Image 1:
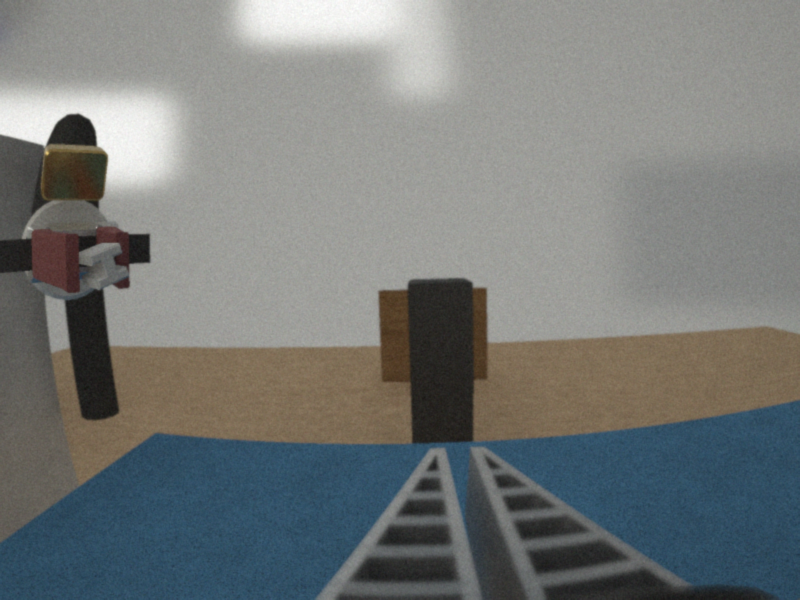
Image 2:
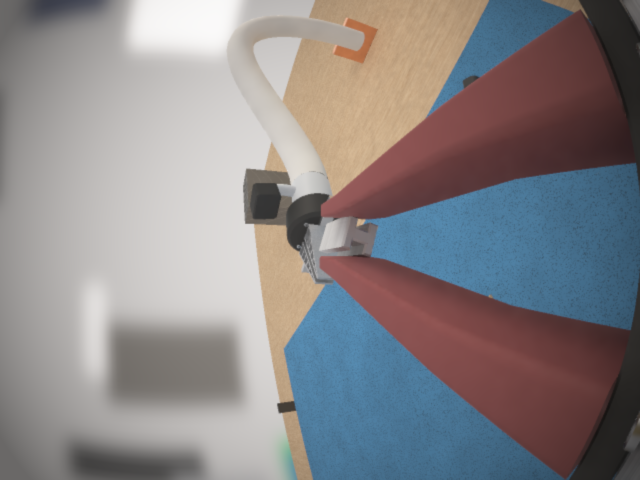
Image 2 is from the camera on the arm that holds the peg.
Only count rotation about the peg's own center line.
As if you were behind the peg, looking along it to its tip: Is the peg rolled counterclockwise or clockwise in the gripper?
clockwise
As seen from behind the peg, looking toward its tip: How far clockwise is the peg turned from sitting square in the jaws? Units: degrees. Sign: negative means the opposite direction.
17.3
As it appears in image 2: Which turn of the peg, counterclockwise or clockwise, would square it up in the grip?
counterclockwise
